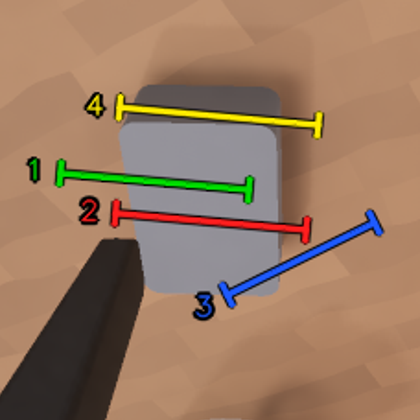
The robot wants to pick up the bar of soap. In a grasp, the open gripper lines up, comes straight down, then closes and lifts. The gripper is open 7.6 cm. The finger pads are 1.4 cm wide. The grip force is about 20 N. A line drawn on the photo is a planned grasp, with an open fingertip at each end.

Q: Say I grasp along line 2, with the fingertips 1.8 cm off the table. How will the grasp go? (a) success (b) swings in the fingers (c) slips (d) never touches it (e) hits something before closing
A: a
